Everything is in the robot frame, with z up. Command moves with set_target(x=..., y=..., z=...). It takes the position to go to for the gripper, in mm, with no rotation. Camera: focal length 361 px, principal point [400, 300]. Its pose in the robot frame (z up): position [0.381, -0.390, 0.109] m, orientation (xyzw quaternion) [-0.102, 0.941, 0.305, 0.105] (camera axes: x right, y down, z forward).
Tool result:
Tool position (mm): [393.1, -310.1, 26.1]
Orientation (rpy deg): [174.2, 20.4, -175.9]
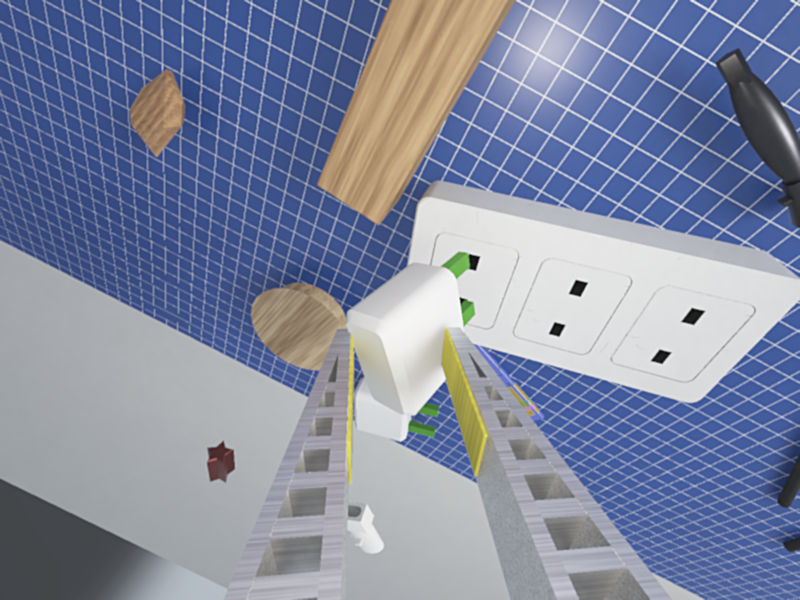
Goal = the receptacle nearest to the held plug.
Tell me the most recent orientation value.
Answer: [174.2, 20.4, -175.9]

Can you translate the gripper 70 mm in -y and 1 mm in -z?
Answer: set_target(x=393.1, y=-380.1, z=25.1)

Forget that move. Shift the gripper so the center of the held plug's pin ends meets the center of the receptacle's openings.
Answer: set_target(x=393.3, y=-302.1, z=13.9)
